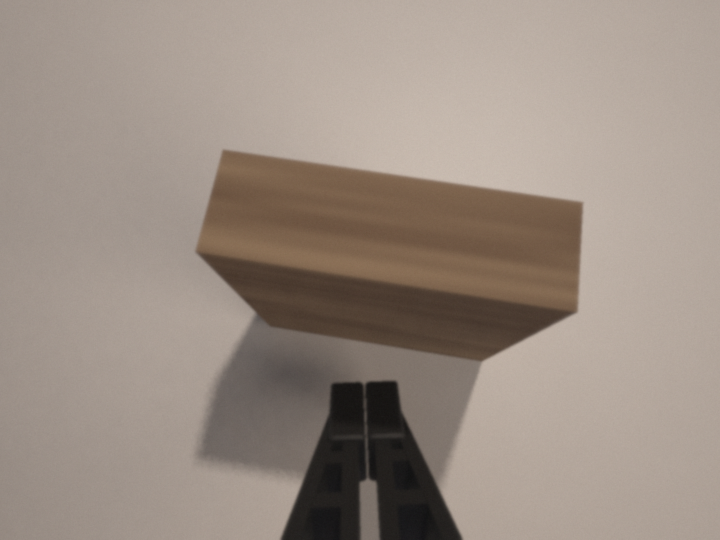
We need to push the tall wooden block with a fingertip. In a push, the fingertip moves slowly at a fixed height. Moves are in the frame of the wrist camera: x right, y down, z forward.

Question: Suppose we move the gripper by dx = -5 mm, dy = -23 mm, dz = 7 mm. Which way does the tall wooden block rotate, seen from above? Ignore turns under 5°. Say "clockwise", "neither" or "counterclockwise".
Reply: clockwise

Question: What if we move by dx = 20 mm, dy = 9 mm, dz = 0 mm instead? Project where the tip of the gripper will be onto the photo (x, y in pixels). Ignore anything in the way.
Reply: (452, 441)

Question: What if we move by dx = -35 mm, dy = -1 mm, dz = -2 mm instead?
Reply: (208, 399)
